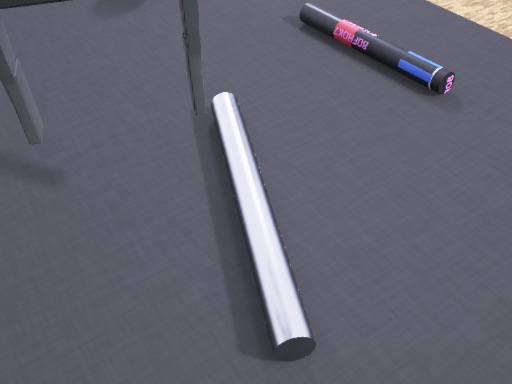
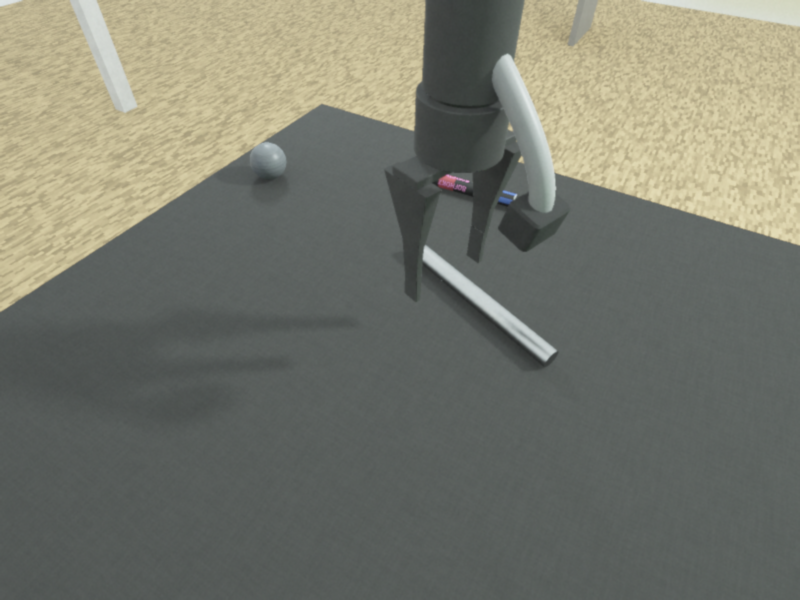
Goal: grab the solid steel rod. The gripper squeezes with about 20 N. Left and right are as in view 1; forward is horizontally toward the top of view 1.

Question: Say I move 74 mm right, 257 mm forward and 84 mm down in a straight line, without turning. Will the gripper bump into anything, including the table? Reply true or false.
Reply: true
